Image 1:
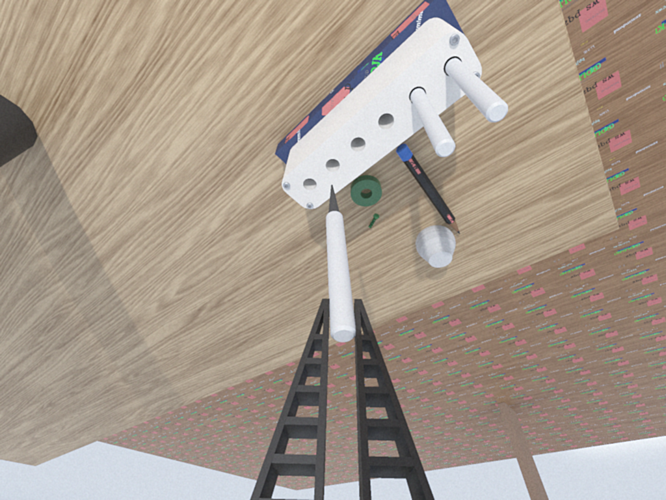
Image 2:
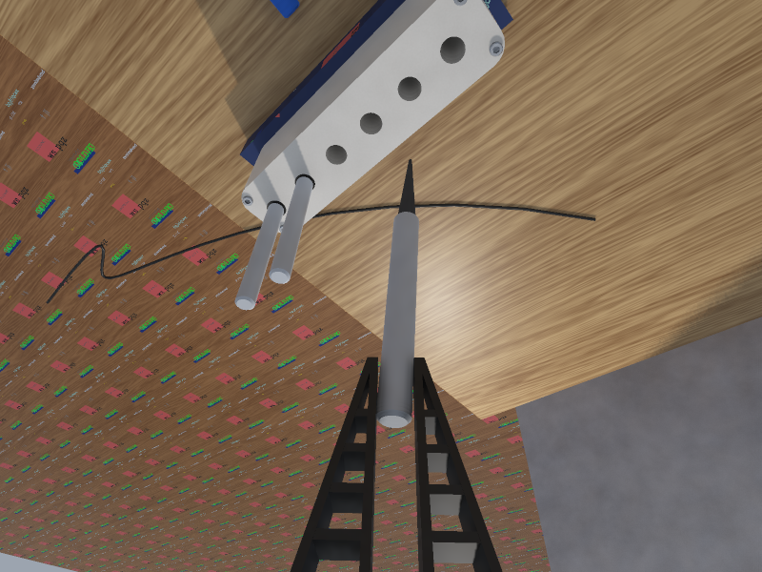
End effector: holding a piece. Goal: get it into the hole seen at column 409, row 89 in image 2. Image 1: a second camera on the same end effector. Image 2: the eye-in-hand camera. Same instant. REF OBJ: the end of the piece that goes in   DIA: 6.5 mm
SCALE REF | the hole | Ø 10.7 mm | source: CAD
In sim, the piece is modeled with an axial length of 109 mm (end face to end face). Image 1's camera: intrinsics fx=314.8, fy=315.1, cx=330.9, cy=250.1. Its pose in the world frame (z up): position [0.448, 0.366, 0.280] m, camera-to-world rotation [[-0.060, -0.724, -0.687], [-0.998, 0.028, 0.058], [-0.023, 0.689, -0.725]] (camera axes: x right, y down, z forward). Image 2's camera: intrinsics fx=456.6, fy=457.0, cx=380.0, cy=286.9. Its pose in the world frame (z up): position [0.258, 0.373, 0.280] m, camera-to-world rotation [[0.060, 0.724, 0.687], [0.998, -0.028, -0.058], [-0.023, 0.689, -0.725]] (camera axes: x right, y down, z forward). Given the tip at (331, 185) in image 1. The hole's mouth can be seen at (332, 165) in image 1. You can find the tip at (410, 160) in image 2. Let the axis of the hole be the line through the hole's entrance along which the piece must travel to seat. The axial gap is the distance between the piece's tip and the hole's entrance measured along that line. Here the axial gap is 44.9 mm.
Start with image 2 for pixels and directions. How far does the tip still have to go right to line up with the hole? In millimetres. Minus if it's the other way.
1.4
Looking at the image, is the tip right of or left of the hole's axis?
Left
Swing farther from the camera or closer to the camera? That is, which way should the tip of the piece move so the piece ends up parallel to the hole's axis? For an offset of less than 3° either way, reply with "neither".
Farther
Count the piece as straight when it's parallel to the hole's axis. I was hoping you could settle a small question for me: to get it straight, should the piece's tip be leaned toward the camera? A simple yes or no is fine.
No
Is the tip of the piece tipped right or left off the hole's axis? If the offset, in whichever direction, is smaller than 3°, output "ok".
Right
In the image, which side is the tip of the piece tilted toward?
Right
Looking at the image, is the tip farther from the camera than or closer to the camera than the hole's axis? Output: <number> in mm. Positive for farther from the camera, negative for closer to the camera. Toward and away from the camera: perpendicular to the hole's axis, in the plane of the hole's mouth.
11.0
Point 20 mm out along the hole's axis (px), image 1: (332, 179)
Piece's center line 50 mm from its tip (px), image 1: (335, 233)
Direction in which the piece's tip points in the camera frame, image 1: [-0.03, -0.62, 0.78]
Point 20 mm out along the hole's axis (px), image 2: (410, 107)
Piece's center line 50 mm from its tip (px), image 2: (404, 248)
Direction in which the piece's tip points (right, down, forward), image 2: [0.08, -0.75, 0.66]
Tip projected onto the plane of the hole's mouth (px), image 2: (407, 113)
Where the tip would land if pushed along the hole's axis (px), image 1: (333, 151)
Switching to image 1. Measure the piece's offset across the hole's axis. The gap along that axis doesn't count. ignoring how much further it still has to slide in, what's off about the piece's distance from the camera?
it's too close
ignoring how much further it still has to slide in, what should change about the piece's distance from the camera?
make it farther
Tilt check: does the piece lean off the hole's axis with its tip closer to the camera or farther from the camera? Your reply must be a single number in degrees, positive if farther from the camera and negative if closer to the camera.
5
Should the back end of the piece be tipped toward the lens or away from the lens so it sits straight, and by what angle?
Away from the lens, 5°
